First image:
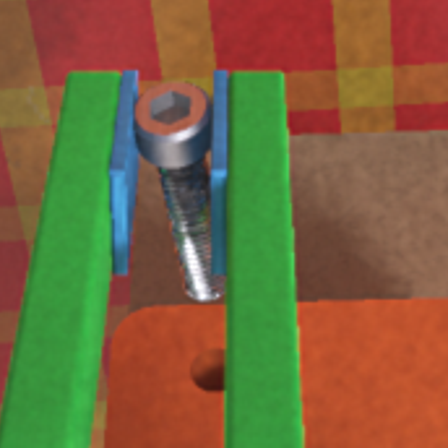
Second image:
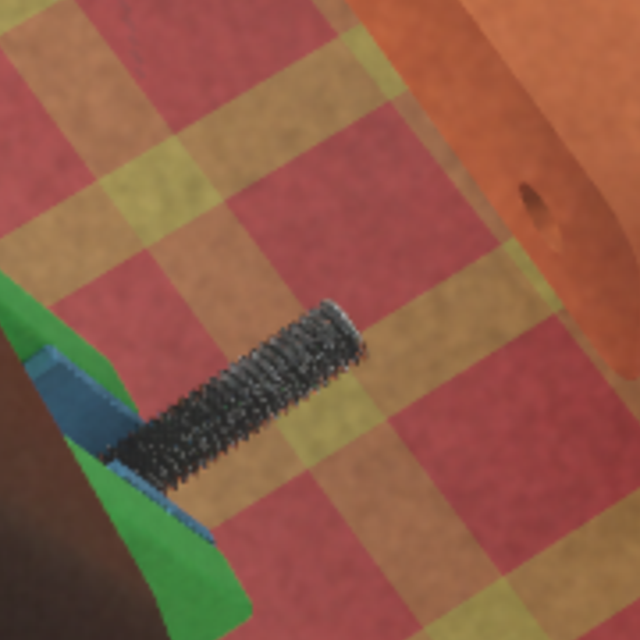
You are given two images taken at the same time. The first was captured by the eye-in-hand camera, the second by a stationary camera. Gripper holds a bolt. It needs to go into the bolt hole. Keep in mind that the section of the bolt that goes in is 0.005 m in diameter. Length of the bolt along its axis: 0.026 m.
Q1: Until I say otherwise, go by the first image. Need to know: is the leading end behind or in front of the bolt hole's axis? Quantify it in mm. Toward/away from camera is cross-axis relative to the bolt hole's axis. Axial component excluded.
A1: 0 mm
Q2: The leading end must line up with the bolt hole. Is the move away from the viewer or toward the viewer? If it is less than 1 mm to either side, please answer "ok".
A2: ok
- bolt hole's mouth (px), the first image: (215, 369)
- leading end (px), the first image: (207, 281)
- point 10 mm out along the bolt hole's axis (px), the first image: (210, 311)
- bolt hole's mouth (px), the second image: (541, 218)
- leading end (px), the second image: (347, 327)
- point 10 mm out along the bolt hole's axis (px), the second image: (413, 291)
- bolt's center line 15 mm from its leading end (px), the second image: (159, 456)
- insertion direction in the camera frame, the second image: [0.84, -0.49, 0.21]
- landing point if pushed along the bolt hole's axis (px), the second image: (541, 216)
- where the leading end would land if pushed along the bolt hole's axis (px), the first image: (215, 371)
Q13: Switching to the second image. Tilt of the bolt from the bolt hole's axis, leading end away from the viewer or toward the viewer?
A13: away
